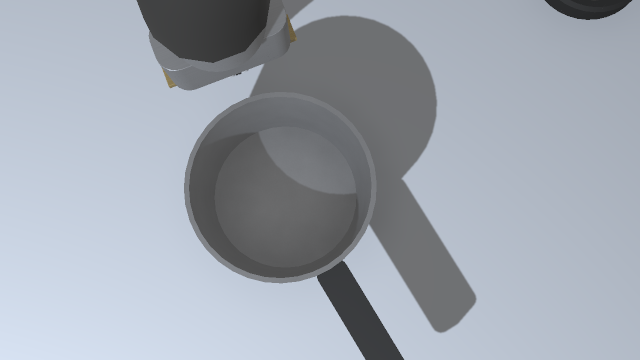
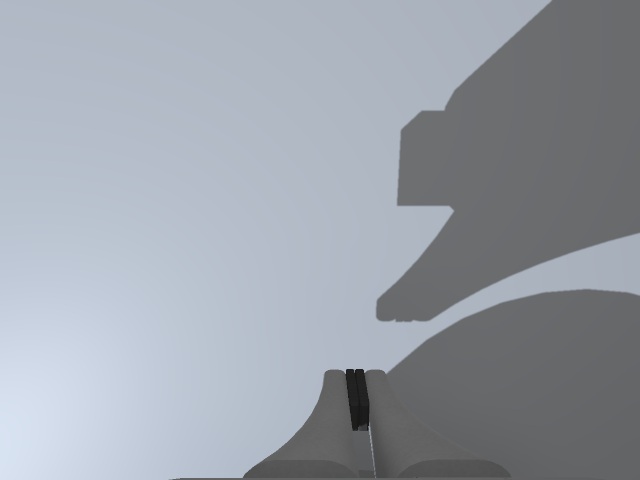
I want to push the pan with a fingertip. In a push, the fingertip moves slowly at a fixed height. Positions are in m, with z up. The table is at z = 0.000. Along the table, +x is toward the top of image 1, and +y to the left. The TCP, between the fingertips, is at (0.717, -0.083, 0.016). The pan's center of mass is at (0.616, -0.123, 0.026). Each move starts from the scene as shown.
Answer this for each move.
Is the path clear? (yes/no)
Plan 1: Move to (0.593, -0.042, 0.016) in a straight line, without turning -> no
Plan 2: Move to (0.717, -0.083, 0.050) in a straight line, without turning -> yes
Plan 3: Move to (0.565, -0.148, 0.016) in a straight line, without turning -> no
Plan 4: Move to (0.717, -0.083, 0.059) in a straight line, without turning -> yes
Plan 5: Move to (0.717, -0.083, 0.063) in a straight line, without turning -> yes
